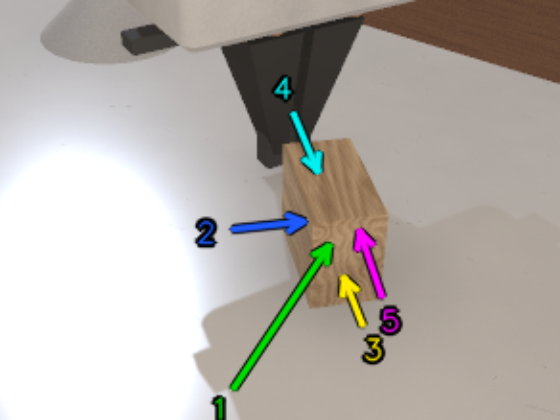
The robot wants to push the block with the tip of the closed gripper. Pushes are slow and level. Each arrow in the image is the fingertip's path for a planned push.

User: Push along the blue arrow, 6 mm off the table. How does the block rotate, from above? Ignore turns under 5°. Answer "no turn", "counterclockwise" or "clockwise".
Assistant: clockwise
